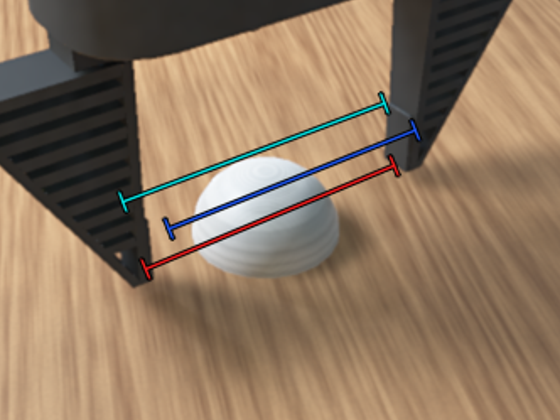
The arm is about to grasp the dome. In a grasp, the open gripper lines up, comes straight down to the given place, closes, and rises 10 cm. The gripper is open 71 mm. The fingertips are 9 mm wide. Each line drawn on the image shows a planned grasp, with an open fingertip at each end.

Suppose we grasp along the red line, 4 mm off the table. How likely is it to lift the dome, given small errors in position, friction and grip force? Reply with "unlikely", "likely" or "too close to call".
likely
